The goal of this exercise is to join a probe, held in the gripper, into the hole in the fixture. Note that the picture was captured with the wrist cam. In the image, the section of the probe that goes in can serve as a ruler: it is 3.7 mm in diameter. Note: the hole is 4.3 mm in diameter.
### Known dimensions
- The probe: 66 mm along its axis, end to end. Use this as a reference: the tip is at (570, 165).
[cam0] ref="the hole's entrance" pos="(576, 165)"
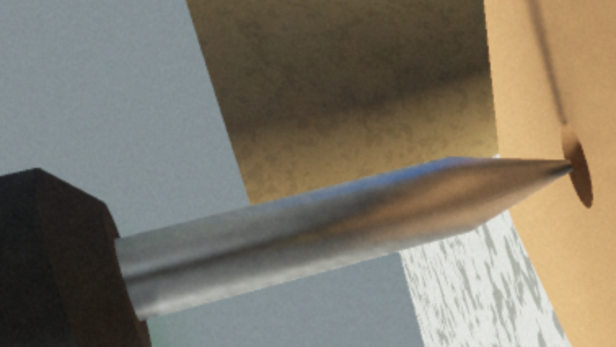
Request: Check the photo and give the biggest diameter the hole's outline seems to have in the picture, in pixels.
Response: 90
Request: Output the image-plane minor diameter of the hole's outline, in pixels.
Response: 21
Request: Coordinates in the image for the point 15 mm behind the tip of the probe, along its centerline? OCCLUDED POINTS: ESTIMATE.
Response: (254, 247)
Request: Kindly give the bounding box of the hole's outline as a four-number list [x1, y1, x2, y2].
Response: [560, 121, 592, 207]
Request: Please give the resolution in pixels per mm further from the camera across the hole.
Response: 4.9
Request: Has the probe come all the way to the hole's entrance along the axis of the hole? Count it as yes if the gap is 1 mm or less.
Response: Yes
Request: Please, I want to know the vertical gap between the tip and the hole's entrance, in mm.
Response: 0.2
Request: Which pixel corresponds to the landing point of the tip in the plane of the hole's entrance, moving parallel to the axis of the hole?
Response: (573, 164)
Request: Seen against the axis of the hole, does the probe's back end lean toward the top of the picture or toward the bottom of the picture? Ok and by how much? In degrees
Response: 1 degree up
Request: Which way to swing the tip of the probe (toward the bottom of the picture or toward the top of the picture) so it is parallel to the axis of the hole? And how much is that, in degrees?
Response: 1 degree up
